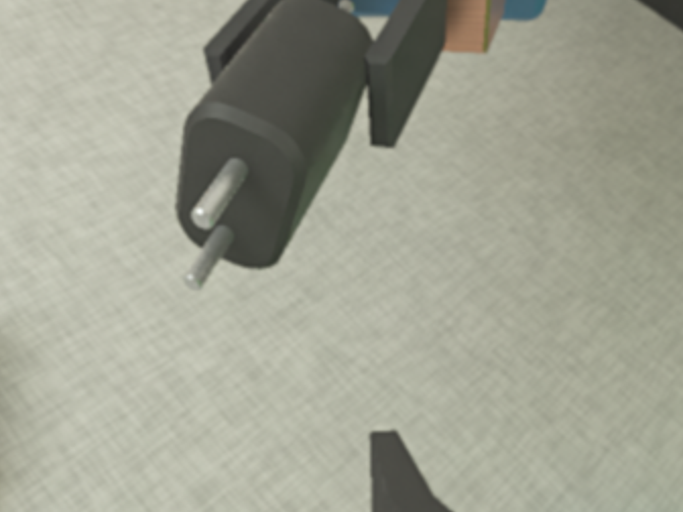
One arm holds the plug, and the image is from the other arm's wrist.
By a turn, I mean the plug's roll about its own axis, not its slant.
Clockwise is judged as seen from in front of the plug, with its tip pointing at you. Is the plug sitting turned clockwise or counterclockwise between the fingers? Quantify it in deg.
Clockwise, 22 deg
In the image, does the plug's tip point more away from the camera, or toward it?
Toward
